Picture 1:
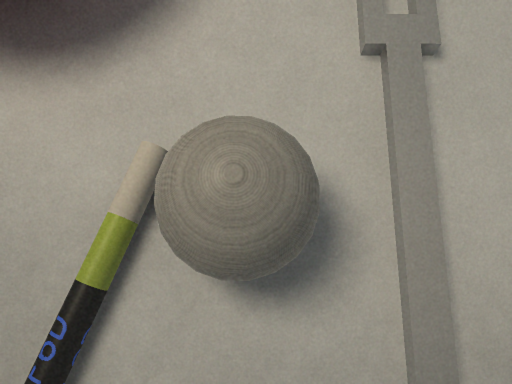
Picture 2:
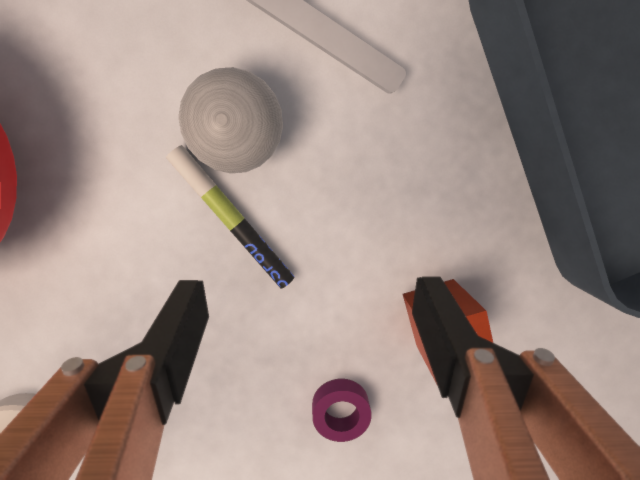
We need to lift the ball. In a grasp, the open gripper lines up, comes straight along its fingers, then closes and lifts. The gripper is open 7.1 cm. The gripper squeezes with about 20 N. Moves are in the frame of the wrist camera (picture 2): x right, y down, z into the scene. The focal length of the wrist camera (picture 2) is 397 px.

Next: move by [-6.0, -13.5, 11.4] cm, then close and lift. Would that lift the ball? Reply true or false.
false

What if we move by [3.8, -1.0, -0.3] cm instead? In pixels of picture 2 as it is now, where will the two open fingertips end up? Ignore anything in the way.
[318, 269] and [529, 266]

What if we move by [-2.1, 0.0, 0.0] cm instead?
[146, 298] and [354, 295]

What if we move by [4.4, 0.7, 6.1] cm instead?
[331, 294] and [473, 292]

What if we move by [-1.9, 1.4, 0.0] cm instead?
[150, 340] and [358, 336]

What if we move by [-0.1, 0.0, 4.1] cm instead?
[229, 285] and [389, 282]

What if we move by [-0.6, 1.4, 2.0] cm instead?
[205, 326] and [386, 323]

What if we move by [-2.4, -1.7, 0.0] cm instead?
[135, 250] and [343, 247]
